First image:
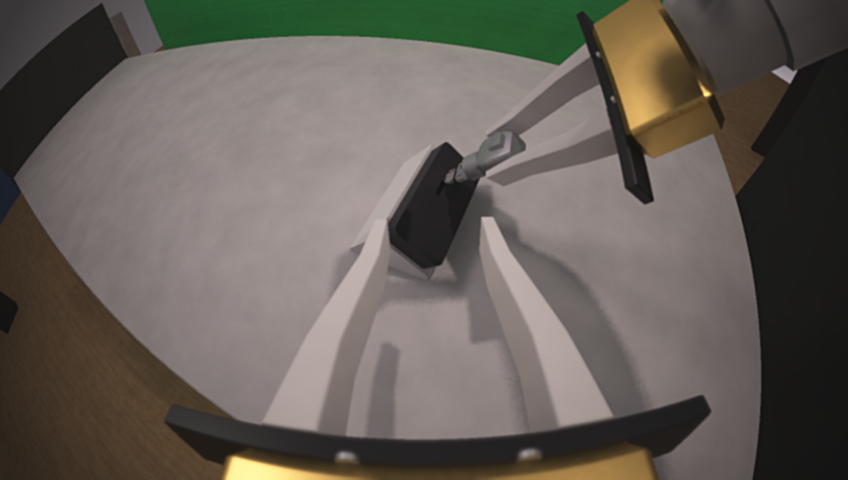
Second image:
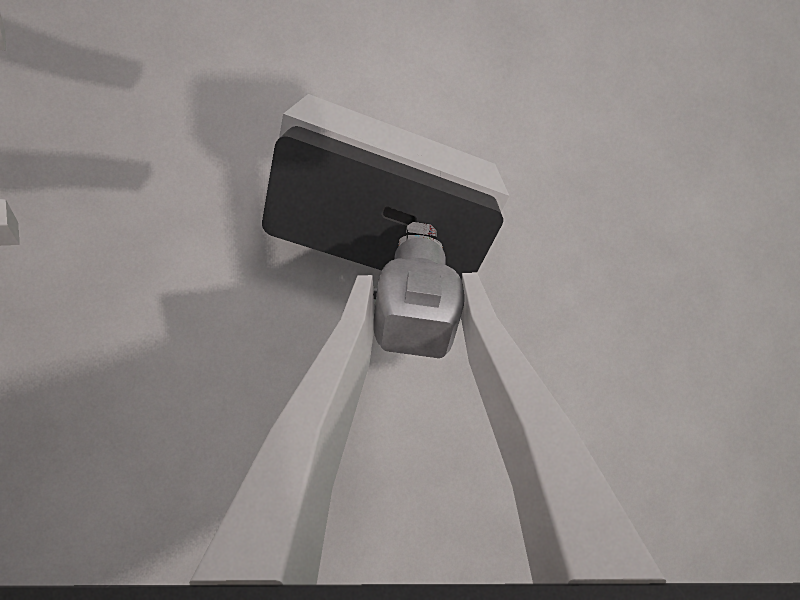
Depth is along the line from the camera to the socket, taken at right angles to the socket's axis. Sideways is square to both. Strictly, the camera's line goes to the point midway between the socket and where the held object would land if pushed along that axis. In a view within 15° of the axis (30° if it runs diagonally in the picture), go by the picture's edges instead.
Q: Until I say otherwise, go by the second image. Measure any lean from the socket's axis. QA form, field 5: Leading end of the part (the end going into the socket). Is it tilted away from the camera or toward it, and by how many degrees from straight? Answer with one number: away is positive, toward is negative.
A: -3°
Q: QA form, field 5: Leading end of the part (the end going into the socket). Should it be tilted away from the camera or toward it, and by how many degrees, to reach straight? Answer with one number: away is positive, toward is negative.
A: 3°
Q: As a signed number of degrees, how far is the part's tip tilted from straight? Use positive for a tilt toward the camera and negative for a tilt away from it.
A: +3°
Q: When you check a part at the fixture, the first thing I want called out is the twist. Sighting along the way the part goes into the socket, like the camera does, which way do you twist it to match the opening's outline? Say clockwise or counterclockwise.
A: clockwise
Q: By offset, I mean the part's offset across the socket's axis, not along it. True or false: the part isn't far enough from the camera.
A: False
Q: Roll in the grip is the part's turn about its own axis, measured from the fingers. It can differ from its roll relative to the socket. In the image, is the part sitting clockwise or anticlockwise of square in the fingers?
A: clockwise
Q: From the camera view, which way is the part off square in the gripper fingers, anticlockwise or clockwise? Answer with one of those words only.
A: clockwise
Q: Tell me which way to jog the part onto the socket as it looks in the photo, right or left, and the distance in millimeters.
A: Left, 9.7 millimeters
